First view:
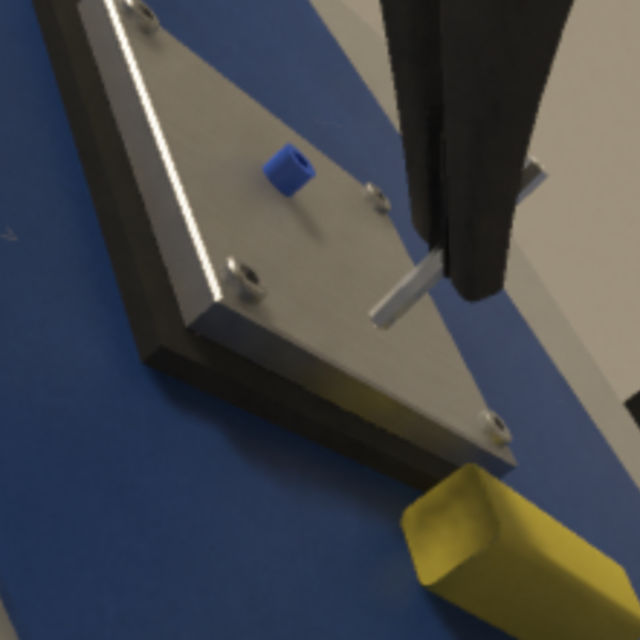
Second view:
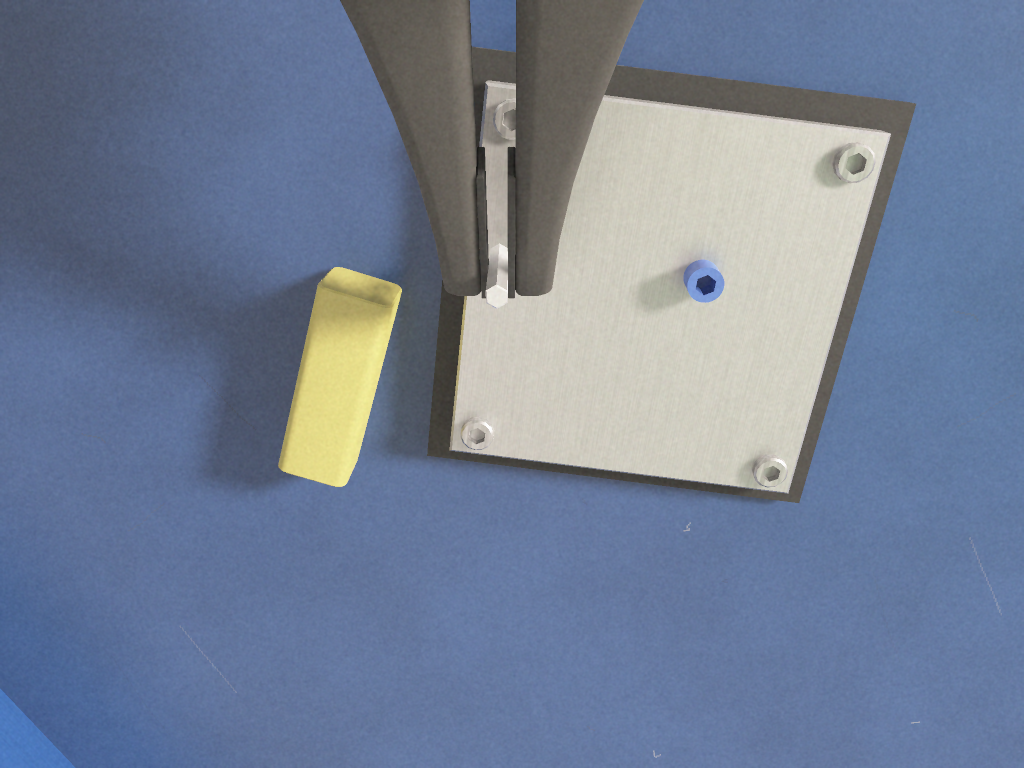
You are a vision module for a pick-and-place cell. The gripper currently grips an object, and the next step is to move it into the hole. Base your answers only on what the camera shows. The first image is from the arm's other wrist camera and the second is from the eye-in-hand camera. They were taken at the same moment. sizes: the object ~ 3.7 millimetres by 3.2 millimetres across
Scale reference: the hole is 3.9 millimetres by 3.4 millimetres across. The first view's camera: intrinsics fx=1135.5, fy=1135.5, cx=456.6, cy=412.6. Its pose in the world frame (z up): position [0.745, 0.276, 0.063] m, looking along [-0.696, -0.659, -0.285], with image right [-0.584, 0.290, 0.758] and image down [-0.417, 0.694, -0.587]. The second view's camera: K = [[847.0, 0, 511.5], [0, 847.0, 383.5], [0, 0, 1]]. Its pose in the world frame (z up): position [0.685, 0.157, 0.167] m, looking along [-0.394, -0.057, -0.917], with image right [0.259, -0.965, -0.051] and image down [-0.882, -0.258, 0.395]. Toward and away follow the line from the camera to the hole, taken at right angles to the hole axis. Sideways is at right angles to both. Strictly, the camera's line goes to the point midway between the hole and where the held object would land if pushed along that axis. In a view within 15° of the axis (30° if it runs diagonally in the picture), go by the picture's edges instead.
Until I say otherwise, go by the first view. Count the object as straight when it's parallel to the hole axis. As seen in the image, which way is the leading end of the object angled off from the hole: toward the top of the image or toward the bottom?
bottom

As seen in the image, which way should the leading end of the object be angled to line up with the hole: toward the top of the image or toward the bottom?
top
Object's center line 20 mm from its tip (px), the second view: (497, 278)
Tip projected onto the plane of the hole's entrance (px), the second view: (499, 253)
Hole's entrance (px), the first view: (301, 159)
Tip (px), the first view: (376, 322)
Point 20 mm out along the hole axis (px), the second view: (725, 320)
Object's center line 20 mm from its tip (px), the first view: (477, 225)
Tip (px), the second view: (499, 253)

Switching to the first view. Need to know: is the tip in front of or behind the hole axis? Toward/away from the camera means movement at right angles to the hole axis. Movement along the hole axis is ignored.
In front
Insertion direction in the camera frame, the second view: [0.05, -0.39, 0.92]

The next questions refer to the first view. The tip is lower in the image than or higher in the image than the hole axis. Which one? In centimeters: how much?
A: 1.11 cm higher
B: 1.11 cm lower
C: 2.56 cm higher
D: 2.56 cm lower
D

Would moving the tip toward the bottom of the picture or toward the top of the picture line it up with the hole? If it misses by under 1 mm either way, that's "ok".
Up
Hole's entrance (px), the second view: (705, 285)
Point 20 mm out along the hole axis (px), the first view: (393, 76)
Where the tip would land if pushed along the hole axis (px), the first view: (375, 323)
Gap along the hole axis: 0.03 cm
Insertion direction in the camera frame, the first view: [-0.76, 0.59, 0.28]
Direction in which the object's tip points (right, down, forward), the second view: [0.00, -0.35, 0.94]

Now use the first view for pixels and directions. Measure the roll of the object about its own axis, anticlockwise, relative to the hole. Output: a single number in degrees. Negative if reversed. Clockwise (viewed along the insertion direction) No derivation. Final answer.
6.7

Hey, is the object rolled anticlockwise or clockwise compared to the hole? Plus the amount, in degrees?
6.7° anticlockwise
